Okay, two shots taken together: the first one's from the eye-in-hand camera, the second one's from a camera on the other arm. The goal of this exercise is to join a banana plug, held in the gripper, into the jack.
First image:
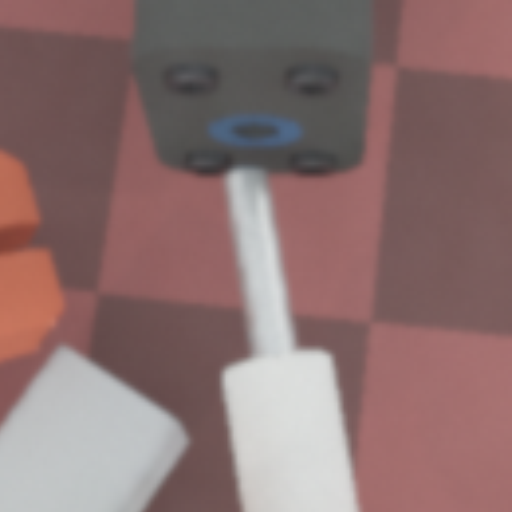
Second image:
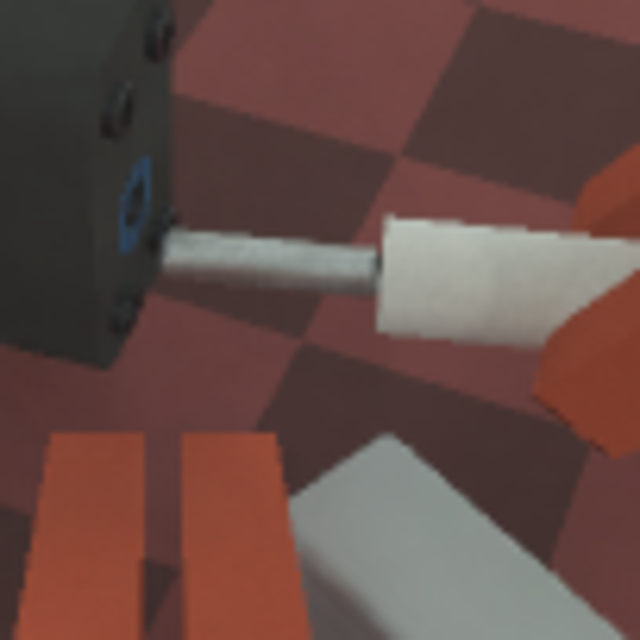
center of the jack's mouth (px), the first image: (255, 130)
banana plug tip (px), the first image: (244, 170)
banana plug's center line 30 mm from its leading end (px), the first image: (299, 505)
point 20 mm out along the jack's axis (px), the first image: (251, 355)
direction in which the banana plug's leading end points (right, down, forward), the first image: [-0.17, -0.94, 0.30]
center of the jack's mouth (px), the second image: (135, 204)
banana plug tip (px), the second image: (160, 252)
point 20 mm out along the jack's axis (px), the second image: (375, 257)
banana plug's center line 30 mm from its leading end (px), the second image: (531, 289)
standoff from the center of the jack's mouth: 2 mm
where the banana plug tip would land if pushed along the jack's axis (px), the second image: (131, 245)
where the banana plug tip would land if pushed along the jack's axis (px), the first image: (244, 144)
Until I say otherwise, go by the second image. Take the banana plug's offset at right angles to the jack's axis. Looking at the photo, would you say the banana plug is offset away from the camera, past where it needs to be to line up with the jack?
Yes
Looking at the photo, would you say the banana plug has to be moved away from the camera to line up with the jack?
No
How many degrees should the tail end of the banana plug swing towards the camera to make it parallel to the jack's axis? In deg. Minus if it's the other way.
+7.3
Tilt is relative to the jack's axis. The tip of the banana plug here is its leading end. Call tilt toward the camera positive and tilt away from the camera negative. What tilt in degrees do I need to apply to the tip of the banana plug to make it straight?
-7.3°
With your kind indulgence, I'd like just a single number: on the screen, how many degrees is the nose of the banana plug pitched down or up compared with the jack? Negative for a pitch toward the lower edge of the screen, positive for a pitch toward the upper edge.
-7.0°
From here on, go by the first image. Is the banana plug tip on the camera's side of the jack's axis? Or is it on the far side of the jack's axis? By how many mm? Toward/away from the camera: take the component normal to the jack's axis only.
far side, 4 mm
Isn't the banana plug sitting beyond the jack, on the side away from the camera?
Yes
